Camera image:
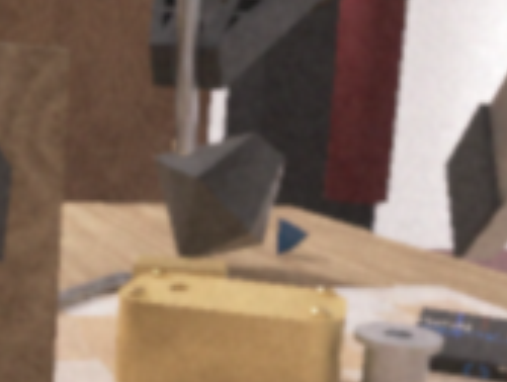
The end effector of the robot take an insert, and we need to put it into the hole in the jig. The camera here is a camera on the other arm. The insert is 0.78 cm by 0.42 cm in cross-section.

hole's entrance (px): (179, 287)
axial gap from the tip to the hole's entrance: 34.1 mm
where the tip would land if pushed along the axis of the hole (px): (176, 287)
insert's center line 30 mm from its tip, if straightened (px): (194, 25)
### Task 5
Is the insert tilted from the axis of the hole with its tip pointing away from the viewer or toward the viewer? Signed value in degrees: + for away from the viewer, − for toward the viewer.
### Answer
10
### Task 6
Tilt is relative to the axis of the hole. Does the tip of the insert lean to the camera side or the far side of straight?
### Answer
It leans to the far side, by 10°.
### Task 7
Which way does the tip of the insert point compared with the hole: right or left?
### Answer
Right
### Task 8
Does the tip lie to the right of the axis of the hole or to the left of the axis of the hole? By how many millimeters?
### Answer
left, 0.8 mm
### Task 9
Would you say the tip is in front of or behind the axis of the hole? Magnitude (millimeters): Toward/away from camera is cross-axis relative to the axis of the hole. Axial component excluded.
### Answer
Hard to tell from this view: somewhere between 3.0 mm in front and 11.0 mm behind. A closer look or another angle would help.
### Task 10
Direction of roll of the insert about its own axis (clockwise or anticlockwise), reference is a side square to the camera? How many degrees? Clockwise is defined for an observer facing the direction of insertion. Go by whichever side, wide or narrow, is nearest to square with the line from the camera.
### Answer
Can't tell exactly from this view: probably between 38 degrees clockwise and 7 degrees anticlockwise. A closer look or another angle would help.
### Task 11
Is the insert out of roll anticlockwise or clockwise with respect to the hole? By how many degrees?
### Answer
Hard to tell from this view: somewhere between 8 degrees clockwise and 36 degrees anticlockwise. I'd look again from closer, or from another side.
